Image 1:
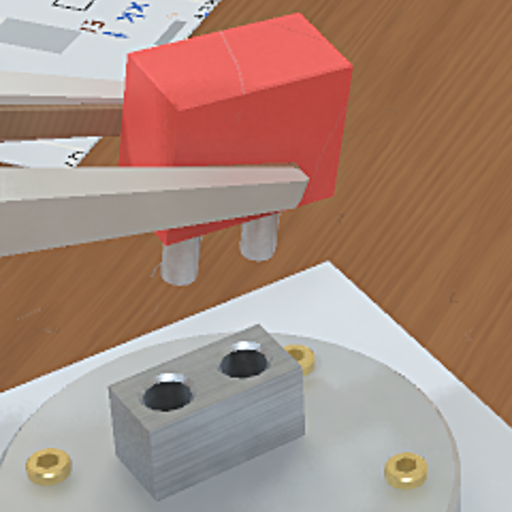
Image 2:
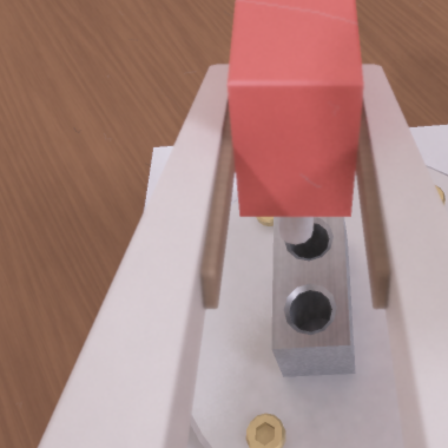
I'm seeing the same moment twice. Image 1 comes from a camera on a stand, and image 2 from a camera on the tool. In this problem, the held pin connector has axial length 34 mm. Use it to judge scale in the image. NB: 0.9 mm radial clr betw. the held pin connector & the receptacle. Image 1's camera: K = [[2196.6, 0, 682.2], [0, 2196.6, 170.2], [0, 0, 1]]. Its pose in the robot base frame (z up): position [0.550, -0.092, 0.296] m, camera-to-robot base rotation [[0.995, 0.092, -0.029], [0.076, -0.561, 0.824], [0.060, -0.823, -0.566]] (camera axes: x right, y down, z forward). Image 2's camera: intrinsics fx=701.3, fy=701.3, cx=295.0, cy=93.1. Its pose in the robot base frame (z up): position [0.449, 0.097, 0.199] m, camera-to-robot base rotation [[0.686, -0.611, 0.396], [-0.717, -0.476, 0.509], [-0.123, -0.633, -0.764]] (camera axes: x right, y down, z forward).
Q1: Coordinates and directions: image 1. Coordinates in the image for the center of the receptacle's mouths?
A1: [205, 375]

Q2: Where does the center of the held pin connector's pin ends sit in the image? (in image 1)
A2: [218, 261]

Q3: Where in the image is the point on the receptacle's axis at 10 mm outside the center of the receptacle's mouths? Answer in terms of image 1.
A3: [201, 319]

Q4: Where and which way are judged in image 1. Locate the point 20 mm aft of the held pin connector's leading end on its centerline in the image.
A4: [232, 144]

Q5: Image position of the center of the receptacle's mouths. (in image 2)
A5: [309, 272]

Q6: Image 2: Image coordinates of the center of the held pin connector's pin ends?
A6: [295, 193]

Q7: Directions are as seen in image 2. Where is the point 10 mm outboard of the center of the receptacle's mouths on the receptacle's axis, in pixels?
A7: [302, 242]

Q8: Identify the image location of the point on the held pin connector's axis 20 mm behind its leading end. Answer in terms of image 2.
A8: [295, 93]

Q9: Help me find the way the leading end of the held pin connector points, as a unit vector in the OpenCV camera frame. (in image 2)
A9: [0.00, 0.71, 0.71]

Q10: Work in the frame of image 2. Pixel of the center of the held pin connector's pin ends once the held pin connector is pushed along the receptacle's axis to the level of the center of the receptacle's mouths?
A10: [309, 253]

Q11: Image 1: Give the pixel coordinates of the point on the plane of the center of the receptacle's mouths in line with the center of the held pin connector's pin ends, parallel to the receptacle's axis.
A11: [226, 367]

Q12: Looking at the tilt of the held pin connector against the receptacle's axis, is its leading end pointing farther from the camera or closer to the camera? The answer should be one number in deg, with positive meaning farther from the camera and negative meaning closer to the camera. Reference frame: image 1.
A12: 4

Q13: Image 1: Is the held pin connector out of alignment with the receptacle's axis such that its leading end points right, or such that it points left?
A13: left

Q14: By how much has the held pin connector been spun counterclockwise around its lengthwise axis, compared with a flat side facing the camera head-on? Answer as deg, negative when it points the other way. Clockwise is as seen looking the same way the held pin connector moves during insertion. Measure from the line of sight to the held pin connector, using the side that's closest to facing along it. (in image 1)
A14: 34

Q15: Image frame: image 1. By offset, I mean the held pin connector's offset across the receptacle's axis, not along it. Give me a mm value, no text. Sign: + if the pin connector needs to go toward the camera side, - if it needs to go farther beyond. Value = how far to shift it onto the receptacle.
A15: 1.4

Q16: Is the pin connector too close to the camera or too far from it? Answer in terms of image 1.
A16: Too far

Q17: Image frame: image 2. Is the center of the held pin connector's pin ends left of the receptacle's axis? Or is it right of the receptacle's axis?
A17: right

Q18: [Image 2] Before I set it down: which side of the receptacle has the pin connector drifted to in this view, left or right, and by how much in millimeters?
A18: Right, 0.7 millimeters

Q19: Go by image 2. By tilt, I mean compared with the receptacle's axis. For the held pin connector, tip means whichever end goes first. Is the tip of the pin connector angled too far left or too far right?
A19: Too far left

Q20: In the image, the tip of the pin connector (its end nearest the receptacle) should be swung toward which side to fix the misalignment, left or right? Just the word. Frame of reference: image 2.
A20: right
